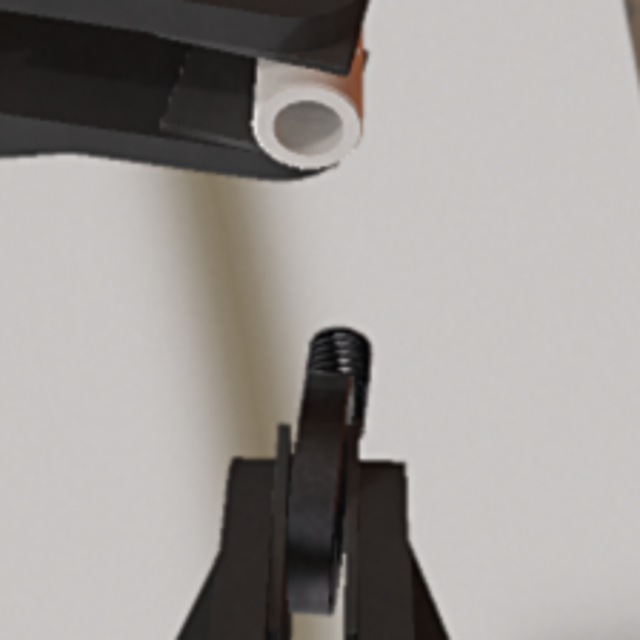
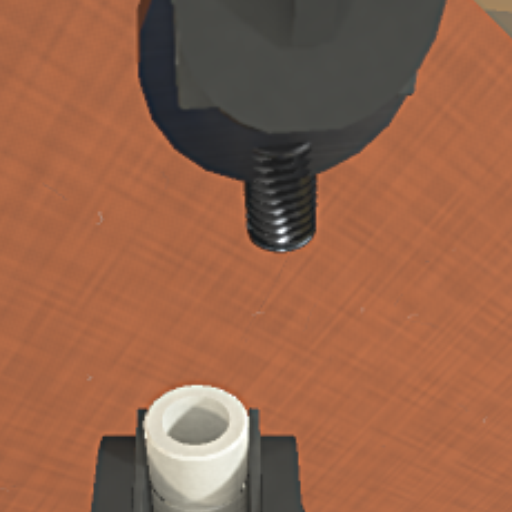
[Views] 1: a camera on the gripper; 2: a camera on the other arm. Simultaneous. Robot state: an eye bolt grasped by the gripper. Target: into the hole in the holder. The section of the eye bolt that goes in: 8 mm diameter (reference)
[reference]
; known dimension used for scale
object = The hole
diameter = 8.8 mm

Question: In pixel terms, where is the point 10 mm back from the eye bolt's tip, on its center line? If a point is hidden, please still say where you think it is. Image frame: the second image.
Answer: (279, 154)
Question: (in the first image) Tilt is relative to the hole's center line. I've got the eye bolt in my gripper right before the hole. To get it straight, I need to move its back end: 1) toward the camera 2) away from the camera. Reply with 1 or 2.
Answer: 2
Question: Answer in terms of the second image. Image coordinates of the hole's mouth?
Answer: (195, 419)
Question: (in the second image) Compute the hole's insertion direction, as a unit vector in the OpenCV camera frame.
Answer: [0.02, 0.65, 0.76]
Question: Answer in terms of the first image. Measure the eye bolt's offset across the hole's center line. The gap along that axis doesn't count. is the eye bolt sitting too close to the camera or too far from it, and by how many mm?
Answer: too far from the camera, 10.7 mm
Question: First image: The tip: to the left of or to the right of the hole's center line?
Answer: right
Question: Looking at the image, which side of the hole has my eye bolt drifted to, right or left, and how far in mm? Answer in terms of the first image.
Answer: Right, 5.0 mm
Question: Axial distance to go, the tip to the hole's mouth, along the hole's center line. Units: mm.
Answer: 24.8 mm
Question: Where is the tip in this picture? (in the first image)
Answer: (341, 346)
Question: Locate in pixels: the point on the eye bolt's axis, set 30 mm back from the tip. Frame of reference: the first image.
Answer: (314, 560)
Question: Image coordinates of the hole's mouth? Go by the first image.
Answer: (308, 128)
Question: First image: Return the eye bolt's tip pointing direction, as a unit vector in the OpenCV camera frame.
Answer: [0.09, -0.82, 0.56]
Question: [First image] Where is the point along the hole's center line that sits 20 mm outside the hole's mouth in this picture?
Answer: (302, 252)
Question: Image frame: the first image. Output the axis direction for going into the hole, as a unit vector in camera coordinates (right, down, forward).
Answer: [0.01, -0.86, 0.51]
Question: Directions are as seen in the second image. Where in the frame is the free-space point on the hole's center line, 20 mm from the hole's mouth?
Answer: (189, 297)
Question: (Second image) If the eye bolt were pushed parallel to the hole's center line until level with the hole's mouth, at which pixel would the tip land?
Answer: (275, 388)
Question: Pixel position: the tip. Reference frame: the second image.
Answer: (281, 230)
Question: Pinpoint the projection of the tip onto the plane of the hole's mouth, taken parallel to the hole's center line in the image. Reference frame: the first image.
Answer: (345, 194)
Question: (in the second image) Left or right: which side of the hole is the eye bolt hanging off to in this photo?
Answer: right
